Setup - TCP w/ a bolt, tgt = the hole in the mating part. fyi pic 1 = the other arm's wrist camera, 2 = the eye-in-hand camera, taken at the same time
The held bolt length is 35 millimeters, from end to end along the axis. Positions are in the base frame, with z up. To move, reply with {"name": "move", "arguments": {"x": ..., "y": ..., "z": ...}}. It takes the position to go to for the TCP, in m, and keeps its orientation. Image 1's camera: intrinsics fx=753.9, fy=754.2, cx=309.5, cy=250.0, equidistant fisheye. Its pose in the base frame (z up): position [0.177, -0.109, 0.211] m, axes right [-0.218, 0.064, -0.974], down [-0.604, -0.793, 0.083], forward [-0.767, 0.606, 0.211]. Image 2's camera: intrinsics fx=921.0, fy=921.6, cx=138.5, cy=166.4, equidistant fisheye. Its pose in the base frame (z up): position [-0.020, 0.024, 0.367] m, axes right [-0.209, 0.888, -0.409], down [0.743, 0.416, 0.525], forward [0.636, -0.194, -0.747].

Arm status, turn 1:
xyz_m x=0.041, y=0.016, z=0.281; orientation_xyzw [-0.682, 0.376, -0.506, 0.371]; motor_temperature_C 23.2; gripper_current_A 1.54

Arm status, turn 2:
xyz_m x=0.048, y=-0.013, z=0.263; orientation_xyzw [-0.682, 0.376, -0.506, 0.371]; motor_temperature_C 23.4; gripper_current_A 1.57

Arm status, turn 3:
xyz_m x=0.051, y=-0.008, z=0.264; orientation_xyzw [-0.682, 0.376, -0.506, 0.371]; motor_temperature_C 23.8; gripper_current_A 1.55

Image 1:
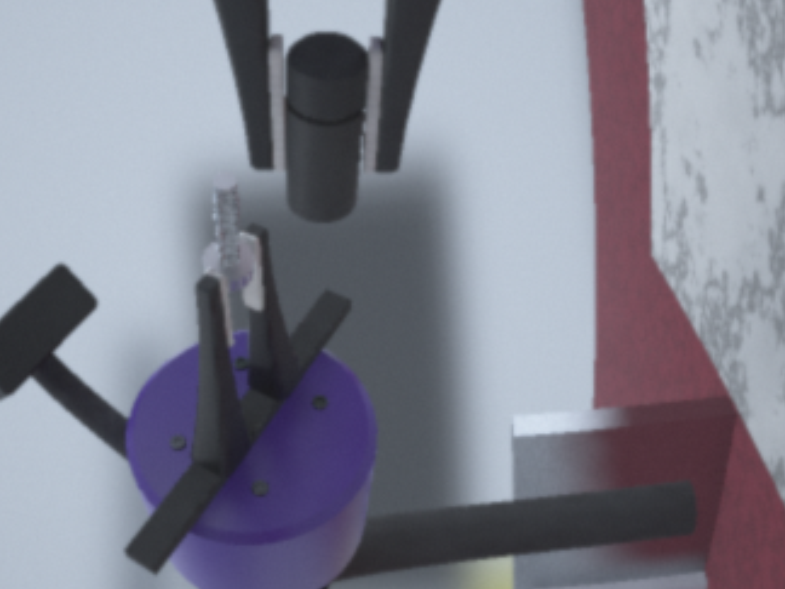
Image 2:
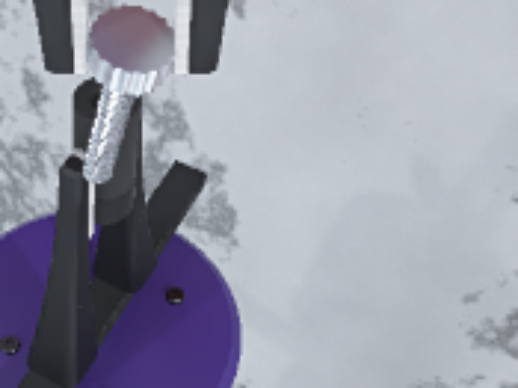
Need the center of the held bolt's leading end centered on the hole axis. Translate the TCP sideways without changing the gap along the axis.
{"name": "move", "arguments": {"x": 0.047, "y": -0.016, "z": 0.246}}
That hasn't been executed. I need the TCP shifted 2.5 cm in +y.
{"name": "move", "arguments": {"x": 0.051, "y": 0.017, "z": 0.264}}
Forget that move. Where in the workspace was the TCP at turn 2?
x=0.048, y=-0.013, z=0.263
